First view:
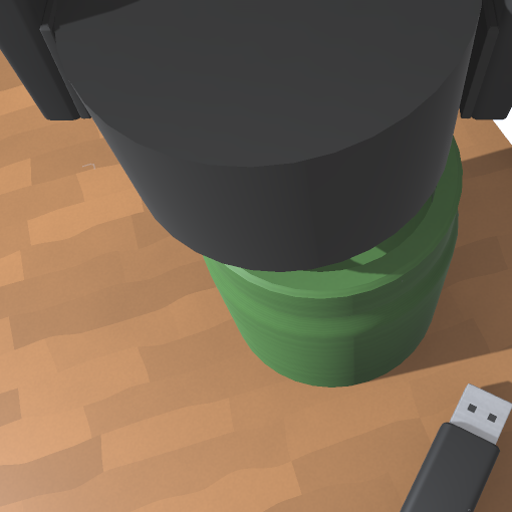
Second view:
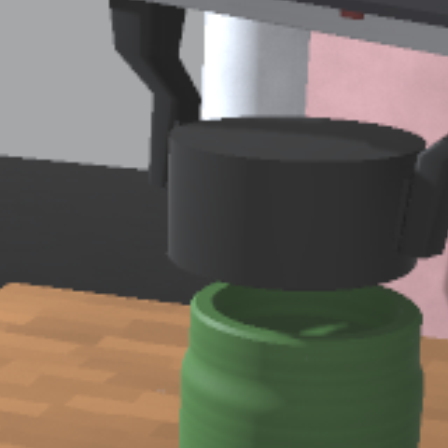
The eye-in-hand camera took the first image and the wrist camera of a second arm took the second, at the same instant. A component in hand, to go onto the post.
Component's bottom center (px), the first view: [288, 127]
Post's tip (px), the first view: [323, 169]
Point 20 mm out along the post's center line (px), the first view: [316, 93]
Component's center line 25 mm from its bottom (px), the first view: [267, 4]
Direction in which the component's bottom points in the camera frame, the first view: [0.07, 0.32, 0.94]
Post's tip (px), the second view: [306, 303]
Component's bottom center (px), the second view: [291, 255]
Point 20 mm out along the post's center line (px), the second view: [310, 220]
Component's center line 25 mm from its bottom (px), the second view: [296, 149]
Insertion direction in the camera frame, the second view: [-0.03, 0.95, 0.33]
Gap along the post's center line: 10.1 mm
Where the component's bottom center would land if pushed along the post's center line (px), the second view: [289, 297]
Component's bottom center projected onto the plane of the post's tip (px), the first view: [293, 162]
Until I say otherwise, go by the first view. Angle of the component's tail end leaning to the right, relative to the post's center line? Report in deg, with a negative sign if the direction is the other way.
0
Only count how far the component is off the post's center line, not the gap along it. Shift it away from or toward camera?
Toward
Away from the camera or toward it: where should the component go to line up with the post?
Toward it
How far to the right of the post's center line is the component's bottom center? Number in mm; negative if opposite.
-5.6
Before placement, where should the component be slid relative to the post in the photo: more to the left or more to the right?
It should be slid more to the right.
